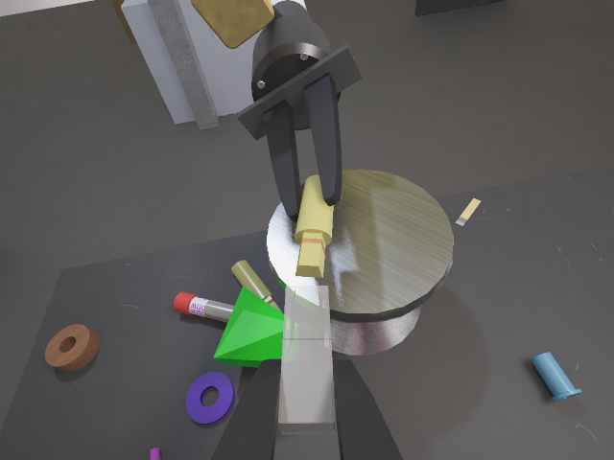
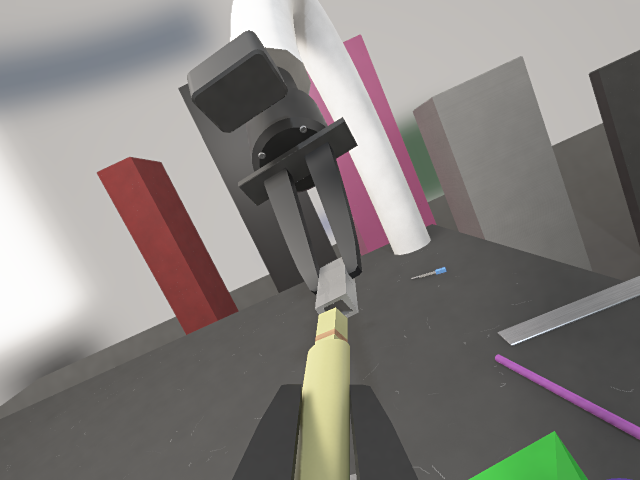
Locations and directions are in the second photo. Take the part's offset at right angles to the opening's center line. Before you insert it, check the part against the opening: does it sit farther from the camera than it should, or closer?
Closer
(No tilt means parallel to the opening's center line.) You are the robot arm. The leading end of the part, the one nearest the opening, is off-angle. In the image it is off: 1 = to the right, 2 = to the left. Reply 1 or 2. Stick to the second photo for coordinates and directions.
1
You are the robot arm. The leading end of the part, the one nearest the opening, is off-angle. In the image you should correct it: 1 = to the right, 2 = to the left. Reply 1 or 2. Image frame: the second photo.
2
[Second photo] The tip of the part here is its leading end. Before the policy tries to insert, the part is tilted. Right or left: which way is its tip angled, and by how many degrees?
Right, 2 degrees
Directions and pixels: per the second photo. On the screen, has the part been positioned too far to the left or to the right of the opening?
It has been positioned too far to the left.
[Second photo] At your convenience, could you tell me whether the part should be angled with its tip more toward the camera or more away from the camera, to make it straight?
Away
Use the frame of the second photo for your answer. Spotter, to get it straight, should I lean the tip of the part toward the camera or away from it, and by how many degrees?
Away from the camera, 7°
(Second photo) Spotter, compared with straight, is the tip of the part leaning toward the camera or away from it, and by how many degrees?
Toward the camera, 7°
